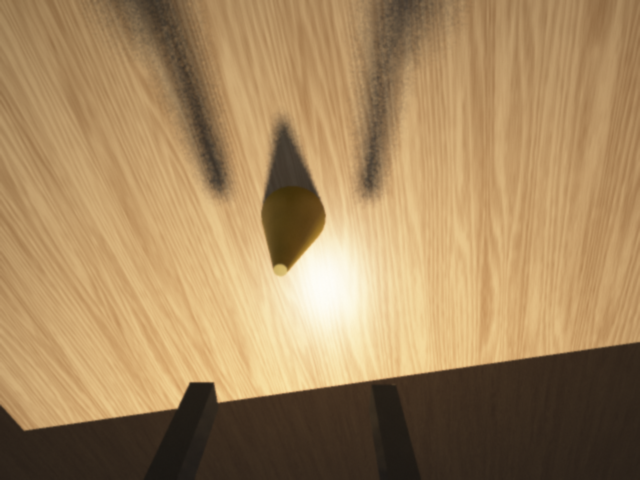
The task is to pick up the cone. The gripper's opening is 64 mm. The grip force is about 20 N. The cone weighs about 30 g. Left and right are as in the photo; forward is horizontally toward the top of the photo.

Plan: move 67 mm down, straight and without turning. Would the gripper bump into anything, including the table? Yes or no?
No

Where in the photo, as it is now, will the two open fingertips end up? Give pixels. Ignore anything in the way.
[251, 300] and [354, 301]

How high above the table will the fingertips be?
23 mm
